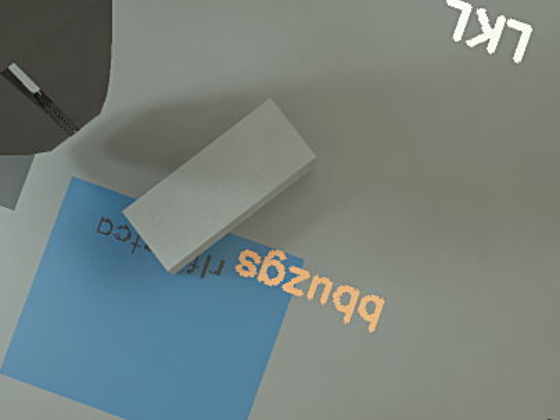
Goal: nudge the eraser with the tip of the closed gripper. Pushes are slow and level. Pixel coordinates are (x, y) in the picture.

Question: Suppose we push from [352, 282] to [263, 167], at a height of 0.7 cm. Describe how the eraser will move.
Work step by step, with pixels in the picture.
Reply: In the picture, it goes mostly up.
The center of mass is at [220, 188].
The push's line passes right of the center of mass.
Pushing up, right of the center of mass, turns it counterclockwise.
Answer: It slides, and turns counterclockwise by about 15° (seen from above).
